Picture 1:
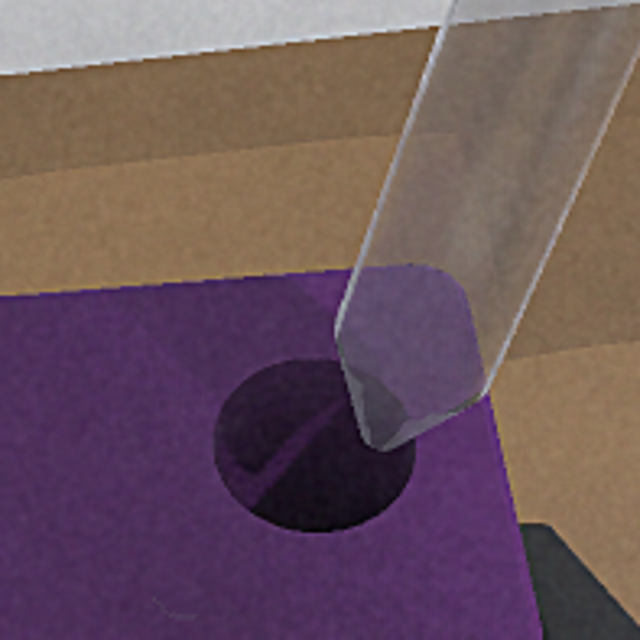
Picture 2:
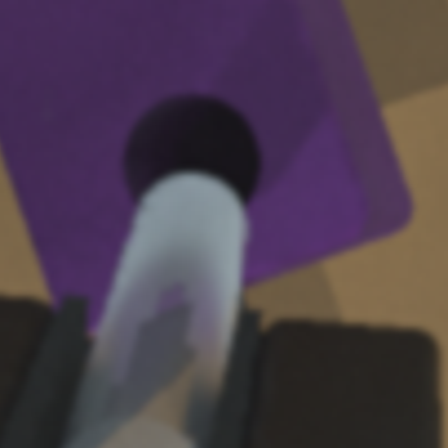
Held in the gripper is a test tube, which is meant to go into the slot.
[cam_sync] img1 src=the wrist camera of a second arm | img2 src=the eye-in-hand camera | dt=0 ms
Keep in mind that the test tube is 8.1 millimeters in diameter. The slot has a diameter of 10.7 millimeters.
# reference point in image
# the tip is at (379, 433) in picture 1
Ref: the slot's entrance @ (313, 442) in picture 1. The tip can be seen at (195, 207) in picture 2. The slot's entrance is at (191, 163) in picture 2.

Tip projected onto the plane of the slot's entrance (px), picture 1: (379, 449)
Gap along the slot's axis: 1 mm
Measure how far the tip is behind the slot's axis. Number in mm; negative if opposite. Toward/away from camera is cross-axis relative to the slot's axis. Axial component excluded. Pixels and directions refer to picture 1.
0
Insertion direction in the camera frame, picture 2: [0.05, 0.03, 1.00]
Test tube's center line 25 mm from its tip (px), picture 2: (176, 290)
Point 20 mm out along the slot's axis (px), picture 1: (309, 185)
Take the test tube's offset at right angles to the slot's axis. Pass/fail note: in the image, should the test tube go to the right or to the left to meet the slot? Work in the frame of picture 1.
To the left
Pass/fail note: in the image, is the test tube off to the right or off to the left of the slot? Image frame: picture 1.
Off to the right
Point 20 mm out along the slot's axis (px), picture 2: (152, 157)
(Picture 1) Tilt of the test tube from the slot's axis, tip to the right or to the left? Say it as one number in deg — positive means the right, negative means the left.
-13.2
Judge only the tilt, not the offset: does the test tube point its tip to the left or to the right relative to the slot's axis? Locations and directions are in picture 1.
Left
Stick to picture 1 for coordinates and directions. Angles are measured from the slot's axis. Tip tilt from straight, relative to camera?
1.9° toward the camera.
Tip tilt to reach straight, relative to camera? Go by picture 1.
1.9° away from the camera.
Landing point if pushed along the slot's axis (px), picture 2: (197, 207)
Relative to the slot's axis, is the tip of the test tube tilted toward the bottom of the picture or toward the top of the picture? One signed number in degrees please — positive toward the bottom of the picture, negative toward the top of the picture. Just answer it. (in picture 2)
-12.4
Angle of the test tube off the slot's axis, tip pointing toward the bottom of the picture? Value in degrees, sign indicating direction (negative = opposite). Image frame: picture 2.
-12.4
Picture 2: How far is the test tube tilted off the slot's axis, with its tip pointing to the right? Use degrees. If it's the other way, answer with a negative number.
-4.6
